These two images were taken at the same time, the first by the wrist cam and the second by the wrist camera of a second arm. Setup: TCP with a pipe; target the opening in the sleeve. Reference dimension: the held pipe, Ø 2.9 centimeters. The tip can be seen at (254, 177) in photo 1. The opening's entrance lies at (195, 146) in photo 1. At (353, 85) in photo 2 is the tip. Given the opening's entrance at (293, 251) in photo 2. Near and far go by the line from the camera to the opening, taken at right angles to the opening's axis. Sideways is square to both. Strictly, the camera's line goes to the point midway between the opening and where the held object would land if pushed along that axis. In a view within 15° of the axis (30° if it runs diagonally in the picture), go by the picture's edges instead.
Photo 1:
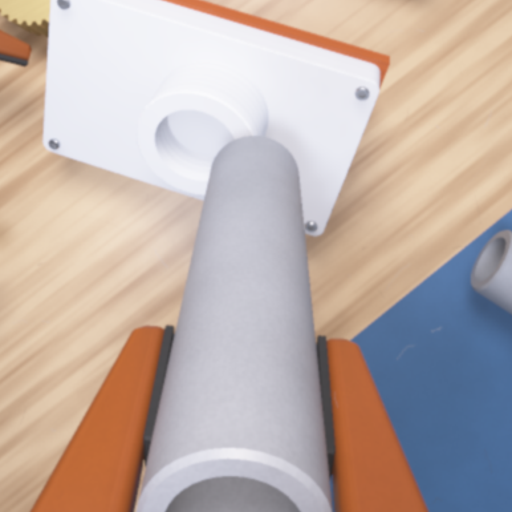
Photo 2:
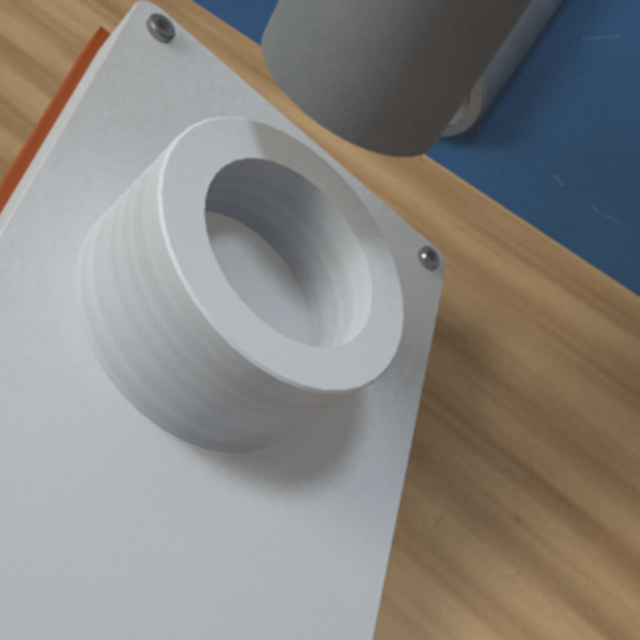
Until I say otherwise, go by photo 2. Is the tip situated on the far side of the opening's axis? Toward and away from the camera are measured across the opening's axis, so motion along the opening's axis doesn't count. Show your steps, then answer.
Photo 2: tip at (353, 85), opening at (293, 251)
Photo 1: tip at (254, 177), opening at (195, 146)
Let g be the gap along the axis, d the offset away from photo 2's camera, and s the offset downward in photo 2
s ≈ -12.0 mm
In photo 2 it looks 21.5 mm out along the axis: 0.78 g + 0.63 d + 0.03 s = 21.5
In photo 1 it looks 21.6 mm across the axis (right is positive): 0.99 d - 0.15 s = 21.6
Solving: g = 11.9 mm, d = 20.0 mm
Final answer: Yes
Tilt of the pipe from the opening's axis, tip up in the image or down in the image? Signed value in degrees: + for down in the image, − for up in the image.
16
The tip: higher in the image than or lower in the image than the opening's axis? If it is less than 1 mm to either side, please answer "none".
Higher
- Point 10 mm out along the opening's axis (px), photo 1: (187, 163)
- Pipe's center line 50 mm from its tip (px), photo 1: (249, 267)
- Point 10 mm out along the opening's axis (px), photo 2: (338, 215)
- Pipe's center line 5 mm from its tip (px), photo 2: (369, 56)
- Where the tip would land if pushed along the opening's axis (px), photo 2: (302, 132)
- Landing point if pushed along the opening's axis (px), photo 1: (261, 155)
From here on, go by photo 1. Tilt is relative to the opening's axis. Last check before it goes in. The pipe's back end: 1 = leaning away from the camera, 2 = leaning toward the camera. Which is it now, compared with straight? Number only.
2
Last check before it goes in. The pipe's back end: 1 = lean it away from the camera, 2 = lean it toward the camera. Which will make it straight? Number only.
1
